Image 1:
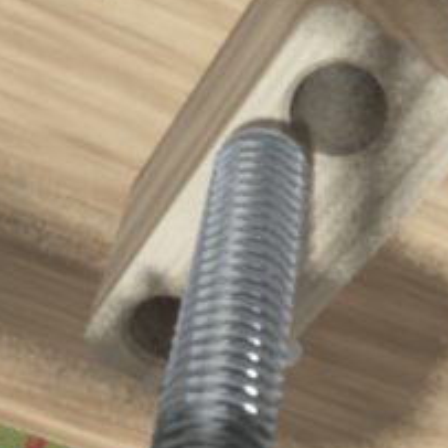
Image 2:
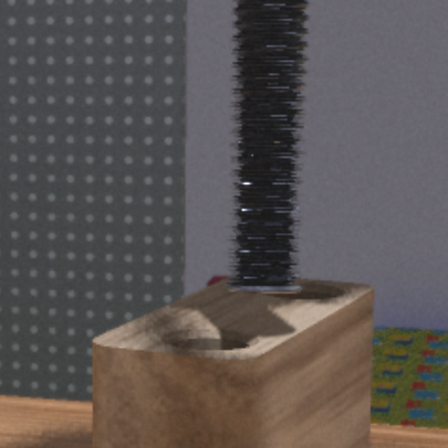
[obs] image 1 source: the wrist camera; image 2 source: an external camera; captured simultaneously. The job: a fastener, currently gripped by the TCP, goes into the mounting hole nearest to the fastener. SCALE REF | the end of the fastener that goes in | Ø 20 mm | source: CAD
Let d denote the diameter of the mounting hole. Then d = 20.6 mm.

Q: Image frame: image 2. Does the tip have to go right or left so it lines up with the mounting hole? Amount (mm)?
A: left, 13 mm

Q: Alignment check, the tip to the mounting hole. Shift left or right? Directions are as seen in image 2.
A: left

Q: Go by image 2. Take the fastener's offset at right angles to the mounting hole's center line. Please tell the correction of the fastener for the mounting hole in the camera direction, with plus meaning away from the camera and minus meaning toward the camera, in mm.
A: -9 mm

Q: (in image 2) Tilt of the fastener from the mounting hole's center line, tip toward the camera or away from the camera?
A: toward
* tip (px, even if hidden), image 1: (262,166)
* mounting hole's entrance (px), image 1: (338,116)
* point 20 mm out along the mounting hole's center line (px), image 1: (337,163)
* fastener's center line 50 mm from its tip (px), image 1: (231,342)
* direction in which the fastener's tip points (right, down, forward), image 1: [0.11, -0.78, 0.61]
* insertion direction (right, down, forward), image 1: [0.07, -0.70, 0.71]
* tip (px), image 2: (263,291)
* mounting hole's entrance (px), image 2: (209,339)
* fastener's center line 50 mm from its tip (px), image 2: (268,97)
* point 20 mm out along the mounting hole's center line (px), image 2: (210,262)
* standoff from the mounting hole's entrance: 11 mm
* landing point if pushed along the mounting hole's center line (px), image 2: (262,332)
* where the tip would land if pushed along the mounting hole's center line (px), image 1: (266,141)
